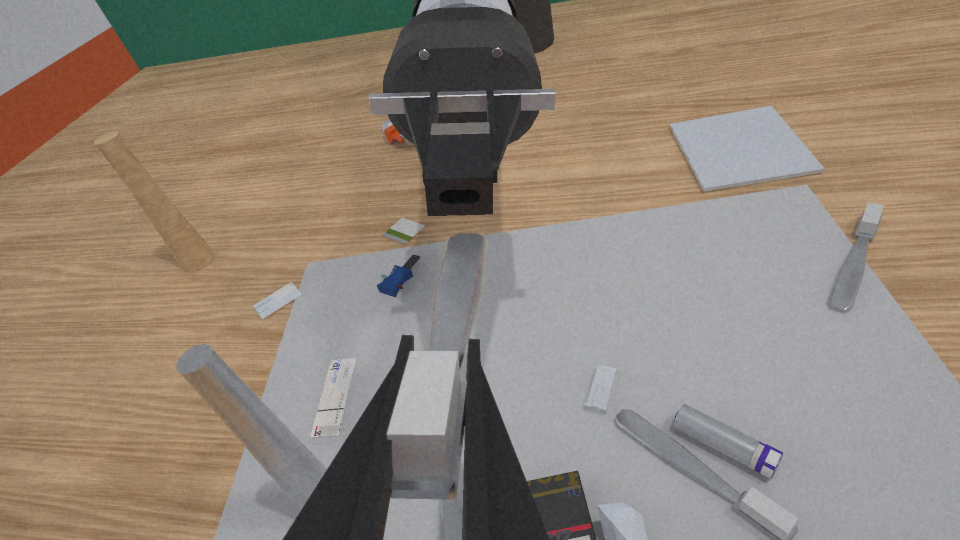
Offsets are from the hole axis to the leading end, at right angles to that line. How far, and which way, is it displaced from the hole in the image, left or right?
3.2 mm right
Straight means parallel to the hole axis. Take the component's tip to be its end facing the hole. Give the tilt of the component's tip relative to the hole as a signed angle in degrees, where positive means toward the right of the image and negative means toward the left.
+5°
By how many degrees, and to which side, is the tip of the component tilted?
5° to the right
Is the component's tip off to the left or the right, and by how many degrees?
The right, 5°
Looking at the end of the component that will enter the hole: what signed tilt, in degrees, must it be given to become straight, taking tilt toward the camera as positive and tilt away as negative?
9°
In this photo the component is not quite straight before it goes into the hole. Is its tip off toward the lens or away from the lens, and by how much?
Away from the lens, 9°
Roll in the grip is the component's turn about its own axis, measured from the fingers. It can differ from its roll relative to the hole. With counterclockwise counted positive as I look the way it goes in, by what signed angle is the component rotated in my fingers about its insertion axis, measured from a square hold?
7°
